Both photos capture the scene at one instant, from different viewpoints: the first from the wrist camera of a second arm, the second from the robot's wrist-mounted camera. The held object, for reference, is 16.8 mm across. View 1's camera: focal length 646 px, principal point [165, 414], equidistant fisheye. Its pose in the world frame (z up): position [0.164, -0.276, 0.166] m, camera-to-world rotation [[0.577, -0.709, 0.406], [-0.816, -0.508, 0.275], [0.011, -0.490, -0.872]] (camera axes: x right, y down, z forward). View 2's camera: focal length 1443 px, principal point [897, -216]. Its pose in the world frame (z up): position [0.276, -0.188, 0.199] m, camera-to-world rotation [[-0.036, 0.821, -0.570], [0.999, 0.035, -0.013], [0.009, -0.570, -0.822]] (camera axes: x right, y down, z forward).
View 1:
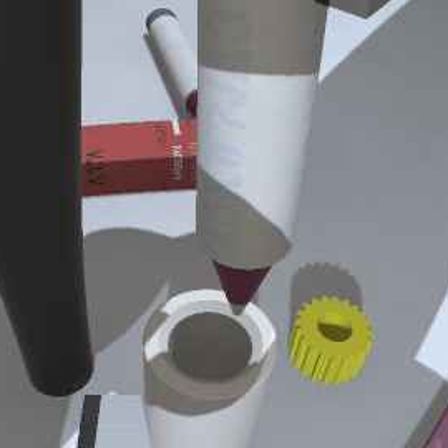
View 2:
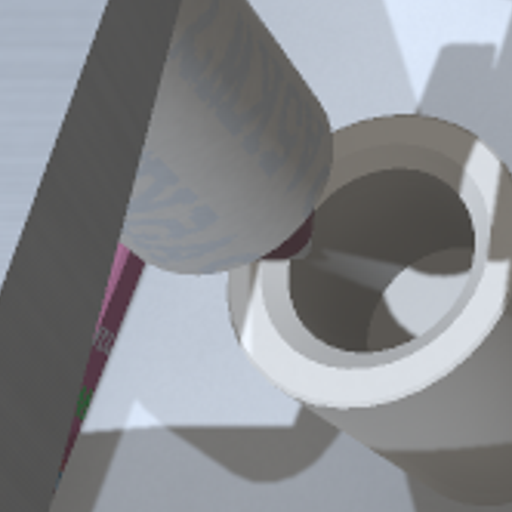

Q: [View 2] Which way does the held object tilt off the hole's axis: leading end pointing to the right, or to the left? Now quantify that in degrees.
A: 2 degrees left

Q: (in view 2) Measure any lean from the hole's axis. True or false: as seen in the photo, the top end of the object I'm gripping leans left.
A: False

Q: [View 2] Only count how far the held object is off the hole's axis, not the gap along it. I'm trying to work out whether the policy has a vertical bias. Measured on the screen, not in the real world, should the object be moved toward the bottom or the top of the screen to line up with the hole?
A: Top

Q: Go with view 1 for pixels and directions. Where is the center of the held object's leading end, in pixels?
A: [237, 312]

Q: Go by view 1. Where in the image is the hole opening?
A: [210, 340]

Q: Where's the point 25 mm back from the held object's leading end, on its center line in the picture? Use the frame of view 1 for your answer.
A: [245, 218]

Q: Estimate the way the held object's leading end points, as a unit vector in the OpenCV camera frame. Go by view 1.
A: [0.03, 0.51, 0.86]

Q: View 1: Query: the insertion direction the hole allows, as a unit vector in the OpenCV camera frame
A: [-0.01, 0.49, 0.87]

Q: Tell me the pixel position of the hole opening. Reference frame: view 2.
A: [376, 251]

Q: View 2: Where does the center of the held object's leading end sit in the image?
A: [300, 250]

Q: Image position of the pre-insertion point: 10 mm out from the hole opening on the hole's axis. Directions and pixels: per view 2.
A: [345, 218]

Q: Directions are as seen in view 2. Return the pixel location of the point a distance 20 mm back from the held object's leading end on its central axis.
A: [228, 173]

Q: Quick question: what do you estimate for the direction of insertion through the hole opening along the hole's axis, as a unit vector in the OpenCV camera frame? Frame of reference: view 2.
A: [-0.01, 0.57, 0.82]

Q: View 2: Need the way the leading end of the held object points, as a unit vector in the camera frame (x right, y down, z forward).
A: [-0.05, 0.57, 0.82]

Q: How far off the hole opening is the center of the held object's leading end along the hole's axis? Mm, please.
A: 9.1 mm

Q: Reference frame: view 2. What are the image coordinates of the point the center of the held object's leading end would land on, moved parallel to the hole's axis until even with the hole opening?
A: [332, 278]

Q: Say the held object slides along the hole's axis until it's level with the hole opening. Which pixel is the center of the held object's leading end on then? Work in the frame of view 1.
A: [232, 339]
